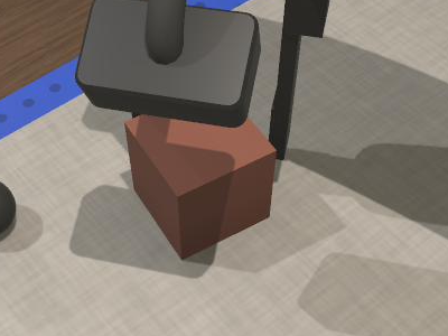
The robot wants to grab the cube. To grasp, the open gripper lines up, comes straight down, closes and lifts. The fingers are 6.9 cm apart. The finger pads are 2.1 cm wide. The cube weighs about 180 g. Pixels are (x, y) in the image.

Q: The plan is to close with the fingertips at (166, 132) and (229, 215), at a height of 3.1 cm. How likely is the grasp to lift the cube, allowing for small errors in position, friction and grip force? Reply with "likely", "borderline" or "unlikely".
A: likely
